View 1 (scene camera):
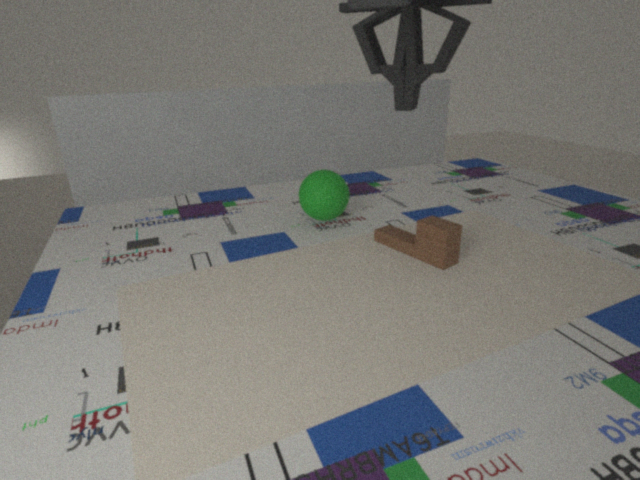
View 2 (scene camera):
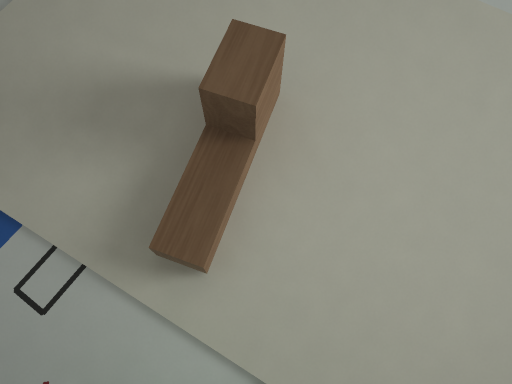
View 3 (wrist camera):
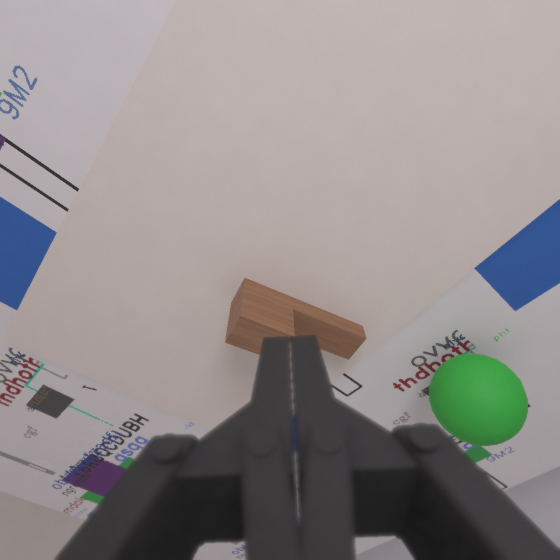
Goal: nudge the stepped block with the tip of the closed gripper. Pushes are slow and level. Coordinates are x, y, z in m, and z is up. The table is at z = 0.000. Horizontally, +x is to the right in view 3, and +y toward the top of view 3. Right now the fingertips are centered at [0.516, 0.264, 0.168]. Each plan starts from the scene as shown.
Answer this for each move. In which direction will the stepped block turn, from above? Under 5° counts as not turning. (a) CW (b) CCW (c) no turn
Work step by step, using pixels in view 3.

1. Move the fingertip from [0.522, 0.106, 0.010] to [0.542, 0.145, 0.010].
Center of mass: [283, 322]
Path: [288, 362] to [315, 325]
Looking along the push, its line passes 0.026 m right of the center of mass.
Pushing on the right turns it counterclockwise.
Answer: b

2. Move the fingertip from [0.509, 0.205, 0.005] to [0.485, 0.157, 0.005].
Center of mass: [283, 322]
Path: [271, 253] to [239, 309]
Looking along the push, its line passes 0.030 m right of the center of mass.
Pushing on the right turns it counterclockwise.
Answer: b

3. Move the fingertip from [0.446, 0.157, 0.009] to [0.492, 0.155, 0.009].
Center of mass: [283, 322]
Path: [187, 312] to [249, 314]
Looking along the push, its line passes 0.001 m right of the center of mass.
The fingertip meets that side 61° from head-on, so it slides along it, and the force ends up left of the center of mass.
That turns it clockwise.
Answer: a
